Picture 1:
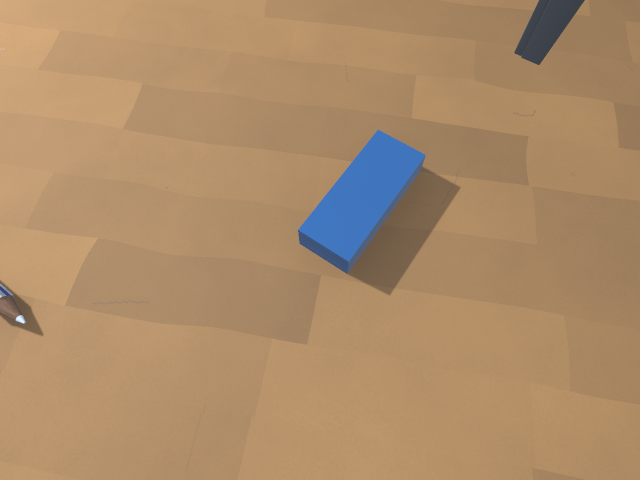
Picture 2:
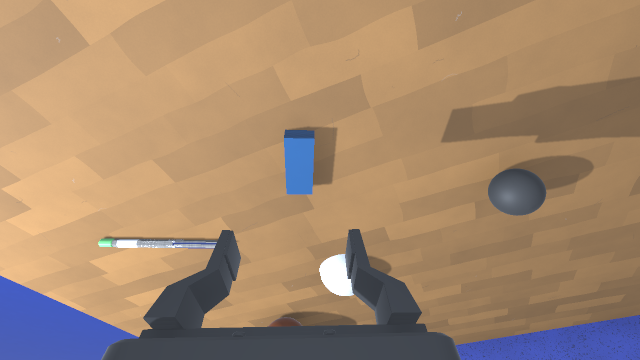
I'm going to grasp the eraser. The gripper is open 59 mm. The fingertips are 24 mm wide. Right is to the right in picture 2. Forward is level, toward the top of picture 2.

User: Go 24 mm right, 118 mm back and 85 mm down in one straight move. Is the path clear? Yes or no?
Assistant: Yes
